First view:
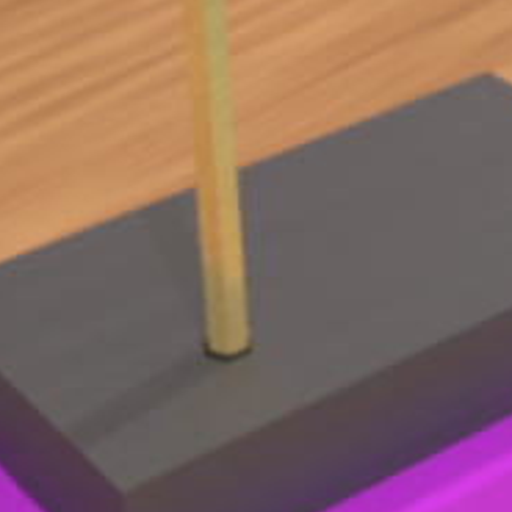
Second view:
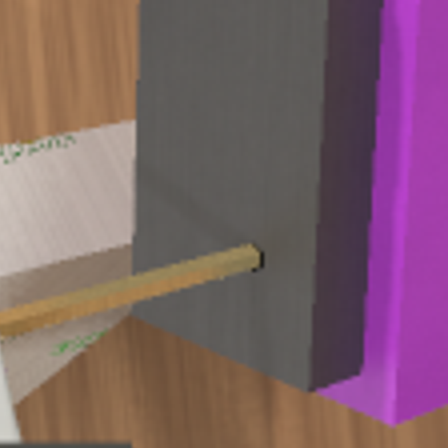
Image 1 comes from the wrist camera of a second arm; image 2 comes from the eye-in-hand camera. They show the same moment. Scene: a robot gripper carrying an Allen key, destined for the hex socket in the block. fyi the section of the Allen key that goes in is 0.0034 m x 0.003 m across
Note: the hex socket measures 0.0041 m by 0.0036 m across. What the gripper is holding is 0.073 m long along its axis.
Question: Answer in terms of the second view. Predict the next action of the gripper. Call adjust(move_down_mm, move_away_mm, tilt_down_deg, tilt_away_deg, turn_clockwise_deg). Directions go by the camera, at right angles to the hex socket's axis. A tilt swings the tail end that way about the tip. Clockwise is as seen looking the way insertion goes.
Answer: adjust(0.2, 0.0, 0, 0, 0)
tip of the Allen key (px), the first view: [228, 344]
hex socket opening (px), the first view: [227, 347]
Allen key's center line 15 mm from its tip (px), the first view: [216, 175]
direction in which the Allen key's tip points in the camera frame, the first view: [0.02, 0.92, 0.39]
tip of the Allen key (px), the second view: [252, 256]
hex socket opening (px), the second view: [253, 257]
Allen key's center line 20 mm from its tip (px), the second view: [138, 287]
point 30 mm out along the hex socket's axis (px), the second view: [76, 306]
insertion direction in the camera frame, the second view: [0.82, -0.11, 0.57]
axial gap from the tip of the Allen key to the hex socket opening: 0.2 mm
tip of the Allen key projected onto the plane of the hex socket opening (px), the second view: [253, 255]
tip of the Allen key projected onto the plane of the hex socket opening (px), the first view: [228, 345]
